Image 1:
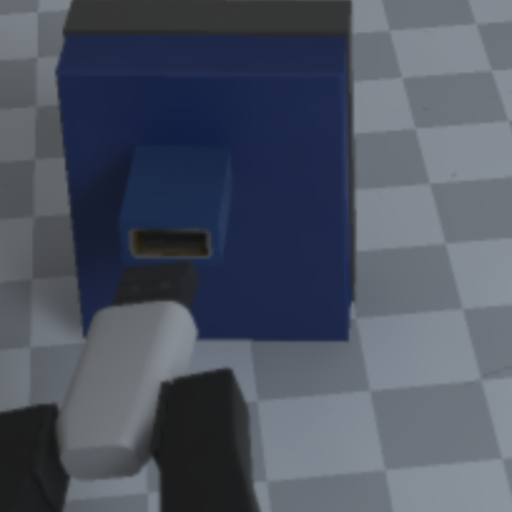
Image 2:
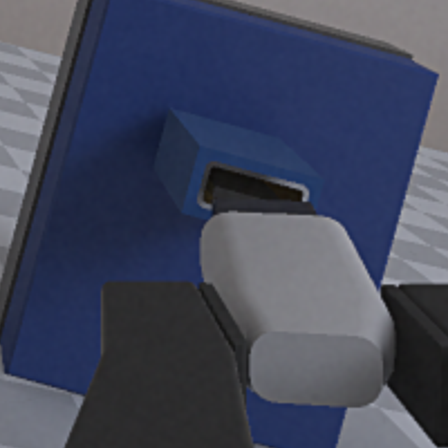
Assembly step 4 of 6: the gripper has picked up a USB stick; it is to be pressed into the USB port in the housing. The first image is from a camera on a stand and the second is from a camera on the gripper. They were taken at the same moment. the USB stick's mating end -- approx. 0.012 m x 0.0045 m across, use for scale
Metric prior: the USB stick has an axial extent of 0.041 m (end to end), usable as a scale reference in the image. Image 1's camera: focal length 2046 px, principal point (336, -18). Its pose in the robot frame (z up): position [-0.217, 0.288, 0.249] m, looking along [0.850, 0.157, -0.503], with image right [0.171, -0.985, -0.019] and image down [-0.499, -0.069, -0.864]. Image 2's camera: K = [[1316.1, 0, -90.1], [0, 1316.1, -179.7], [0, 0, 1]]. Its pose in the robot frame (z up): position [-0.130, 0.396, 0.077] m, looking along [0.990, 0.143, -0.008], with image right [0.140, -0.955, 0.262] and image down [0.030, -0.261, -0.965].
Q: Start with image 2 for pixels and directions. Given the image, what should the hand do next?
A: Tilt the USB stick's rear end 7° right and 2° toward the top of the picture, pivoting on its tip. Roll it 15° clockwise, as seen from its rear end. Shift the USB stick 1 mm right and 1 mm toward the top of the picture. Then slide it straight in.
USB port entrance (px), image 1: (170, 243)
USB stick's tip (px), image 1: (162, 273)
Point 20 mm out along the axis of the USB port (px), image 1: (155, 321)
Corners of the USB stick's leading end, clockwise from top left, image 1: (124, 267), (192, 258), (201, 279), (133, 287)
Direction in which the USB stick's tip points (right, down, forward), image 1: [0.15, -0.56, 0.81]
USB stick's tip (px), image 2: (261, 217)
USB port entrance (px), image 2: (252, 196)
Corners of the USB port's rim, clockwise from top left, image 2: (211, 165), (304, 190), (294, 227), (201, 201)
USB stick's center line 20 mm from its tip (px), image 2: (283, 279)
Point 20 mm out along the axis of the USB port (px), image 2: (295, 247)
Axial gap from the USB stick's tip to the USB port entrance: 7 mm
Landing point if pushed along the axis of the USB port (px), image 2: (247, 200)
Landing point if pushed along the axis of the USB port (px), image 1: (167, 246)
